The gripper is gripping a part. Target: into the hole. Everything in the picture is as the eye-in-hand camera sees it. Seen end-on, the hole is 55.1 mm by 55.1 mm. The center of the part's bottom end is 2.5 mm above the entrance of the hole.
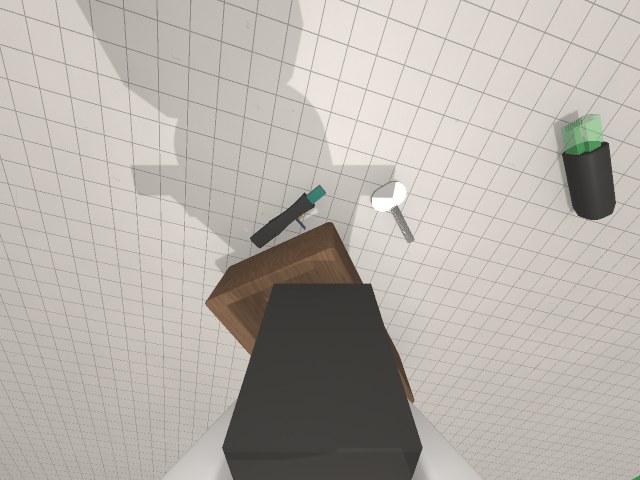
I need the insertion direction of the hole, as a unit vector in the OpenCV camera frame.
[0.00, -0.42, 0.91]
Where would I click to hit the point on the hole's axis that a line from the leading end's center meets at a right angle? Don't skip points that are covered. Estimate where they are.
(294, 326)
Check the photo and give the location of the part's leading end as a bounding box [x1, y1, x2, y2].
[275, 283, 369, 349]
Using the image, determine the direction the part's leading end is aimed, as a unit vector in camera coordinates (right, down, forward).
[0.00, -0.42, 0.91]
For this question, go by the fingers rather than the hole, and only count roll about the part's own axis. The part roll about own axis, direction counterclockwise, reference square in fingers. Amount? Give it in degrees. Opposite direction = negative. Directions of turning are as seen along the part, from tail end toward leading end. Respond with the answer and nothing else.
0
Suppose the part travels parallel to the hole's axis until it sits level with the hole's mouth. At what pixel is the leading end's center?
(322, 315)
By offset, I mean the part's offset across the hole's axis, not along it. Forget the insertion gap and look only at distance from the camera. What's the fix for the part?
Move it away from the camera.
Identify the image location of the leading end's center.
(322, 319)
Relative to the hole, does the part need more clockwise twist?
No.
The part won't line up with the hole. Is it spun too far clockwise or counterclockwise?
It's spun 26° too far clockwise.
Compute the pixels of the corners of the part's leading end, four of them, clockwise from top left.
(275, 283), (369, 283), (362, 349), (282, 349)
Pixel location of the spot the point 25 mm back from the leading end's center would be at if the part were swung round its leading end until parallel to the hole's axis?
(322, 360)
